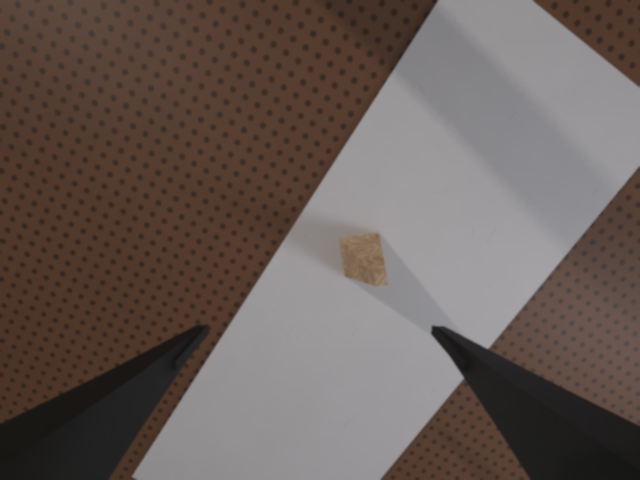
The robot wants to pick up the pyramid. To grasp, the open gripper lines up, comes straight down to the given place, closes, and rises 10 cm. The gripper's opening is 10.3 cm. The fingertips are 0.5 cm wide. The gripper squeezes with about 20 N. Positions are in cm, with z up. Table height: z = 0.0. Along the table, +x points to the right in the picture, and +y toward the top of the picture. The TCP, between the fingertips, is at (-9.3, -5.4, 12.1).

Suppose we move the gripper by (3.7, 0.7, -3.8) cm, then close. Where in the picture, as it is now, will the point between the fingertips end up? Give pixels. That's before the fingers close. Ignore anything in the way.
(379, 286)

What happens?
The fingers miss it, and close on air.

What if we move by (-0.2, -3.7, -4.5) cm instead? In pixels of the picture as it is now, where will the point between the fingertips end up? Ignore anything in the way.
(317, 346)

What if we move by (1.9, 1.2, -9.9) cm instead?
(342, 257)

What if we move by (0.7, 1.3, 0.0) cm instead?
(335, 302)

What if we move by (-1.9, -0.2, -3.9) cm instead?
(289, 301)
